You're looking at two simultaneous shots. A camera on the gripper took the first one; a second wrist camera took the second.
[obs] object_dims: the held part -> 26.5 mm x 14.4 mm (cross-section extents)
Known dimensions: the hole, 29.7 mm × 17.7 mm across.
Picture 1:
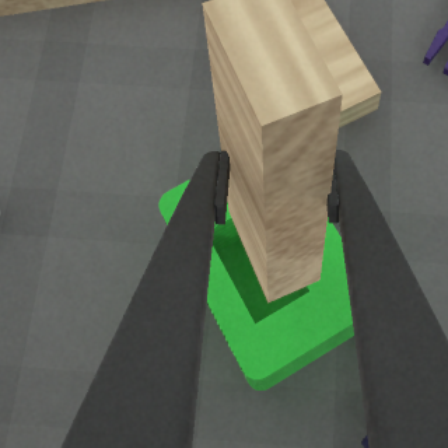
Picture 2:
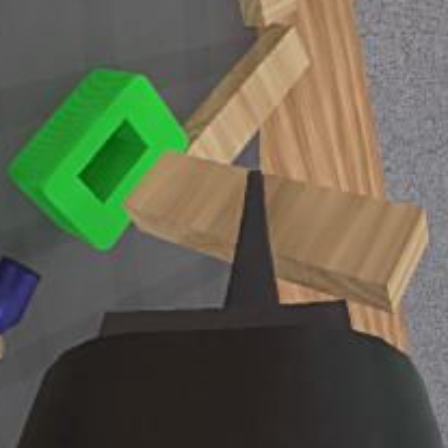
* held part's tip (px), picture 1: (273, 245)
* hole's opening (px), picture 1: (256, 261)
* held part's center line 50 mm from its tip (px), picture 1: (272, 162)
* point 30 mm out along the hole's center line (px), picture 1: (252, 233)
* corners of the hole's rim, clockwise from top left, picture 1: (205, 232), (258, 202), (309, 291), (255, 324)
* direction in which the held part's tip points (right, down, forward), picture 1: [0.00, 0.56, 0.83]
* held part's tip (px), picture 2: (153, 189)
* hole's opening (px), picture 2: (114, 161)
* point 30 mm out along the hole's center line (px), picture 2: (165, 178)
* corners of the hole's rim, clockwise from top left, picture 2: (125, 117), (149, 147), (103, 204), (77, 176)
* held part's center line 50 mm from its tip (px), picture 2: (270, 224)
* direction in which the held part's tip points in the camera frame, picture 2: [-0.82, -0.14, 0.55]
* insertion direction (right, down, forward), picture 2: [-0.76, -0.16, 0.63]
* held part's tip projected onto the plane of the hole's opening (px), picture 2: (113, 175)
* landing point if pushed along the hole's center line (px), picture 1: (275, 266)
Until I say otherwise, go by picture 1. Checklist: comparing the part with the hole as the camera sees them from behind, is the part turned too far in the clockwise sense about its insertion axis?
Yes
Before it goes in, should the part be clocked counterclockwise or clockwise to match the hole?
counterclockwise
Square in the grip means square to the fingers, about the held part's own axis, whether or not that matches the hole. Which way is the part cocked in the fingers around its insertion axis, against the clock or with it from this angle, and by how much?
Against the clock, 23°
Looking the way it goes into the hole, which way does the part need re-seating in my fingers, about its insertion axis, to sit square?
Clockwise
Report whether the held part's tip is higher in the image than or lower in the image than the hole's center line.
lower
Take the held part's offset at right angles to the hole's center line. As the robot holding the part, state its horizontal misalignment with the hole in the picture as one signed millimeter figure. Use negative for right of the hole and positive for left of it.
-5 mm
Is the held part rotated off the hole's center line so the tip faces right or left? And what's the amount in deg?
left, 1°
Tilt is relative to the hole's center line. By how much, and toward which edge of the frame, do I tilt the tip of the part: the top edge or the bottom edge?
6° toward the top edge
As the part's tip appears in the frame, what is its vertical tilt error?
Tip tilted down
